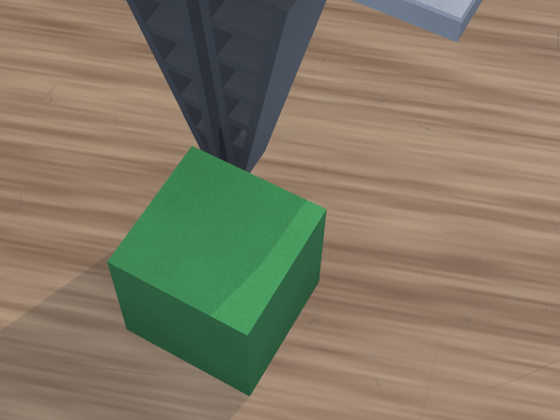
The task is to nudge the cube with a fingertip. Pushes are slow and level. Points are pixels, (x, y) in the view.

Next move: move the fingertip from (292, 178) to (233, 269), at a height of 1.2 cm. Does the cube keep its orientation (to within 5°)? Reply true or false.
true

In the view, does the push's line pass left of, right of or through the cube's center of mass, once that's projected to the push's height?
Through it

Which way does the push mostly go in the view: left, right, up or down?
down
